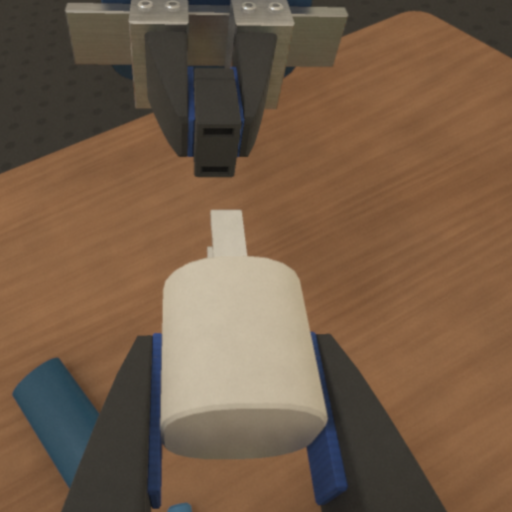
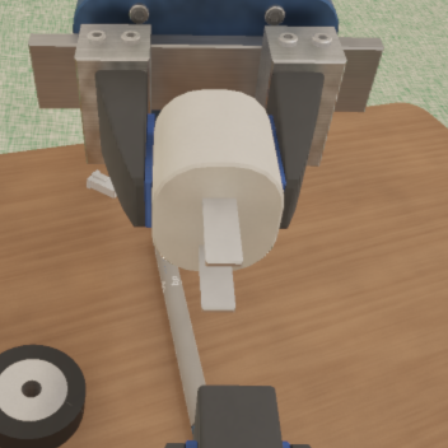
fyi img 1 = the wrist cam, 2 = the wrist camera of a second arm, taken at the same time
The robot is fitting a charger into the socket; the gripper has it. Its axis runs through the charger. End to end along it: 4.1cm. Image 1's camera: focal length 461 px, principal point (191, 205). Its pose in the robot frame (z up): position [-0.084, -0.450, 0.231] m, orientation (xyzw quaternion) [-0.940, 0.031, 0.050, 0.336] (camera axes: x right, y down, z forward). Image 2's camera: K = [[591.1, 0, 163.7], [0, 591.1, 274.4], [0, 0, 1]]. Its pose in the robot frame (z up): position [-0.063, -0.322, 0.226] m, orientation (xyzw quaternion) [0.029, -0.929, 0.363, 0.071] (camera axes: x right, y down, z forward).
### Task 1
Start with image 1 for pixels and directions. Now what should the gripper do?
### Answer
It's lined up and straight, so guide it straight in.

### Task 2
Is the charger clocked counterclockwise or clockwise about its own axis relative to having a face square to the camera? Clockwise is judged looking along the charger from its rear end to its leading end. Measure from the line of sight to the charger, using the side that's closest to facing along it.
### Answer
clockwise

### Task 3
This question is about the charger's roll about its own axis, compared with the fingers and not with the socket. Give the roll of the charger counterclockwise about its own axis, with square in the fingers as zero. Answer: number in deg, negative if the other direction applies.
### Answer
0

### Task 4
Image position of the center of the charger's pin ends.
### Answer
(223, 230)

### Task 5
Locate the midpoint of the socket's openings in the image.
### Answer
(216, 152)

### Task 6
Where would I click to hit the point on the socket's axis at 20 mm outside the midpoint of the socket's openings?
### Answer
(221, 213)

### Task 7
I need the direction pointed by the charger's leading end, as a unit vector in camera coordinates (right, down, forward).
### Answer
[-0.02, -0.75, 0.66]

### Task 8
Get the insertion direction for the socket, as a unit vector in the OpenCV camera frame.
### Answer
[-0.02, -0.75, 0.66]

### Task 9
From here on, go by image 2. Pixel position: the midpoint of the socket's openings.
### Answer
(230, 416)

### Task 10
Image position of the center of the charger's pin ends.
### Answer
(221, 289)

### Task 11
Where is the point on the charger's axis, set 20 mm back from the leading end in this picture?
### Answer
(215, 212)

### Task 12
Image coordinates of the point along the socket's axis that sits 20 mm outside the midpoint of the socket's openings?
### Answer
(222, 310)

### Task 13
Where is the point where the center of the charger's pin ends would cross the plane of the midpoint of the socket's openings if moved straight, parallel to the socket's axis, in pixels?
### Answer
(230, 416)

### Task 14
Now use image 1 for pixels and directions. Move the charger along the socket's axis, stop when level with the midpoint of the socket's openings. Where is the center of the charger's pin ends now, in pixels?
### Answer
(216, 152)
